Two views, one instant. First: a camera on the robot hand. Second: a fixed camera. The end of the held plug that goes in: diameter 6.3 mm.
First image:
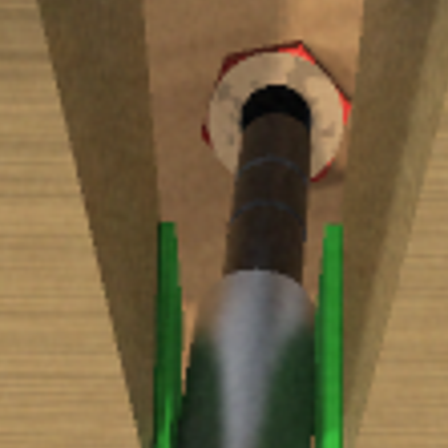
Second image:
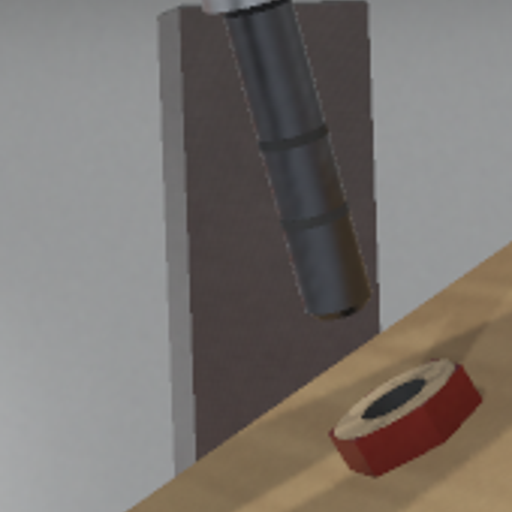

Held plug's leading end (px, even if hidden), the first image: [276, 142]
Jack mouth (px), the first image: [275, 121]
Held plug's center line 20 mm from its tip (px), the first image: [264, 256]
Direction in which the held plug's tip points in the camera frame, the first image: [0.06, -0.65, 0.76]
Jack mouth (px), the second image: [394, 399]
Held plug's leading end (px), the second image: [341, 311]
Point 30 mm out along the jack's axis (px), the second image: [227, 122]
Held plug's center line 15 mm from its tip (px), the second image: [298, 156]
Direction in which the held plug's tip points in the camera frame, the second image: [0.25, 0.95, 0.21]
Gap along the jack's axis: 9.7 mm
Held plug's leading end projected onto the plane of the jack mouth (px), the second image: [394, 399]
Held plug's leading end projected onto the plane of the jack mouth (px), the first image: [275, 121]
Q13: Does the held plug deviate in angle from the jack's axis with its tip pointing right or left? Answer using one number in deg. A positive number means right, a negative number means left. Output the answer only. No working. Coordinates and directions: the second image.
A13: -15
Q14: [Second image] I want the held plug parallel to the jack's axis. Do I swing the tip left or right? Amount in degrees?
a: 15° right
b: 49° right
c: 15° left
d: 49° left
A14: a
